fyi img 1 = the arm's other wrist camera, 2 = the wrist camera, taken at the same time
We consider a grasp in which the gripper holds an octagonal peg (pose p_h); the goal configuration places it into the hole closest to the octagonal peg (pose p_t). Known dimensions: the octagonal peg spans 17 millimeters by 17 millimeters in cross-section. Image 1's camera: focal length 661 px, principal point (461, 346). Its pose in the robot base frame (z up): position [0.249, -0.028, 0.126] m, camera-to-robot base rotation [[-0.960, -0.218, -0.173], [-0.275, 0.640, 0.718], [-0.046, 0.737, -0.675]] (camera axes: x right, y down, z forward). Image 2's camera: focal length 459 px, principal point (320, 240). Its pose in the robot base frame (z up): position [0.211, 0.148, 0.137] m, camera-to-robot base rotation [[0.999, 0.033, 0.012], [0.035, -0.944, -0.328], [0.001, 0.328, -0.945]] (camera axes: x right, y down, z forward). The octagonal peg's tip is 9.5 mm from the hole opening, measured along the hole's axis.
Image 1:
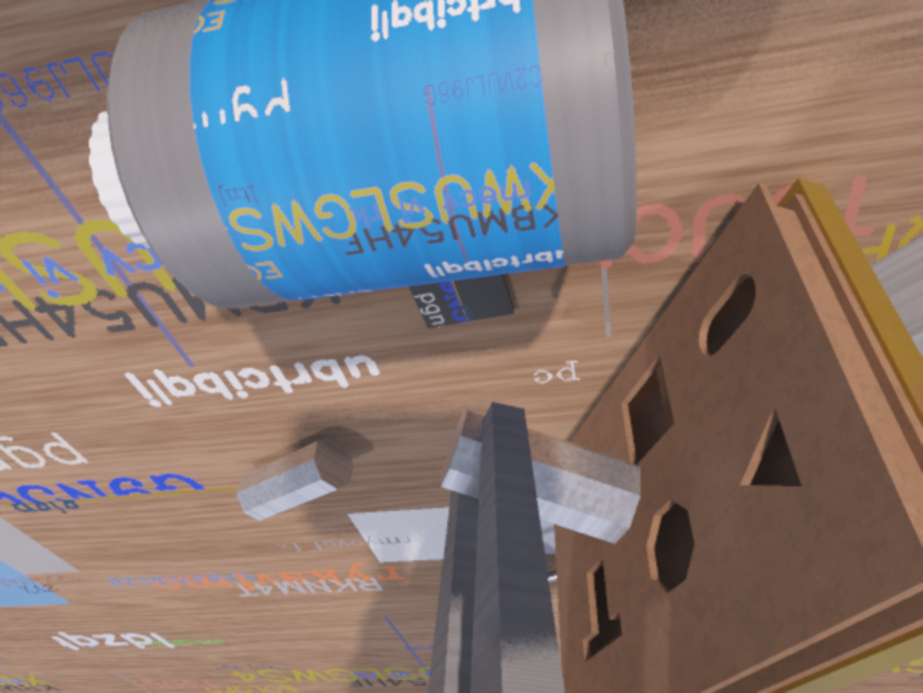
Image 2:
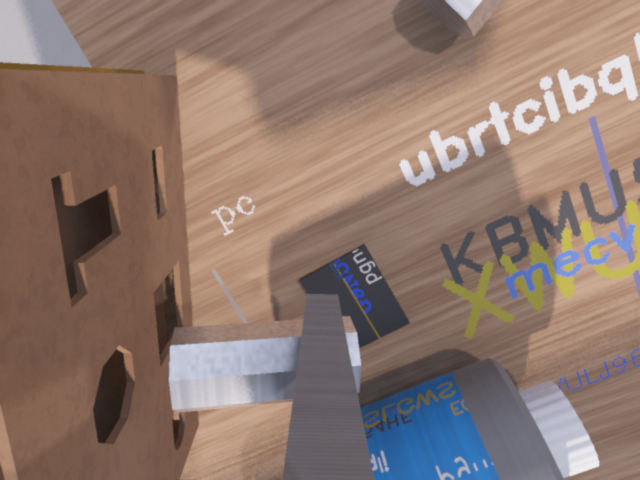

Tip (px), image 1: (622, 501)
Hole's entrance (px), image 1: (669, 545)
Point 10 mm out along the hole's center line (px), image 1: (625, 537)
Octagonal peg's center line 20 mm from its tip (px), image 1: (537, 473)
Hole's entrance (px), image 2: (116, 394)
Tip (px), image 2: (176, 369)
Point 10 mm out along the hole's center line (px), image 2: (166, 396)
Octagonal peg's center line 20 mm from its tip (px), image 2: (268, 362)
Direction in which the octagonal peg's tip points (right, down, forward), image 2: [-0.99, 0.04, -0.16]
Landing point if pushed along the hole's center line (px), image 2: (132, 368)
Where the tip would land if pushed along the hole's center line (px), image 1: (662, 509)
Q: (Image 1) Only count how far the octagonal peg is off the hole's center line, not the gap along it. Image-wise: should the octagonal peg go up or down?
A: Down
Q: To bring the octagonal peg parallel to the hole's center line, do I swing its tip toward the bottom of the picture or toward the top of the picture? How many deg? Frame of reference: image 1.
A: 7° up
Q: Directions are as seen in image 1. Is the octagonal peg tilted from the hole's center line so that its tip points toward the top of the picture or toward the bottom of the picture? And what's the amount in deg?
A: 7° down
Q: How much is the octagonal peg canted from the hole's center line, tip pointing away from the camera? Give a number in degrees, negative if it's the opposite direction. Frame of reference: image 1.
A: -6
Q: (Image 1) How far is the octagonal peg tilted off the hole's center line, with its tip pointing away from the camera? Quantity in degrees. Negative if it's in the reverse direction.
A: -6
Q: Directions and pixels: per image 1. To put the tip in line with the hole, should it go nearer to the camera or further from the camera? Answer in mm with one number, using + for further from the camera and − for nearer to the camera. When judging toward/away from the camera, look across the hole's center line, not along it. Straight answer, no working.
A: -5
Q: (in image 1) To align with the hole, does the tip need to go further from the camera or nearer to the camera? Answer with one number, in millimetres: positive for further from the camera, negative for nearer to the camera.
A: -5
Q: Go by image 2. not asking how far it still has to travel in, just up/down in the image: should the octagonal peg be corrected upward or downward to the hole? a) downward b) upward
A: a
